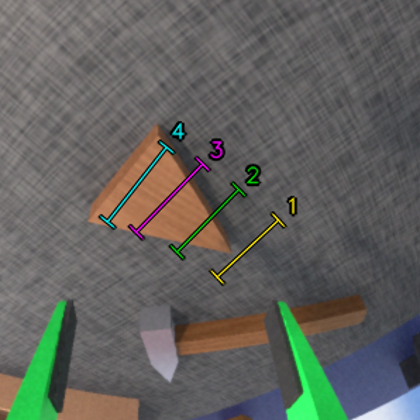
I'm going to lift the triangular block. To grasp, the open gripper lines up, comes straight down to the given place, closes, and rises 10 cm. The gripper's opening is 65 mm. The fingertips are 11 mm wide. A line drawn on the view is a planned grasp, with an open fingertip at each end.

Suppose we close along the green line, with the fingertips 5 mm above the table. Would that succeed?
Yes
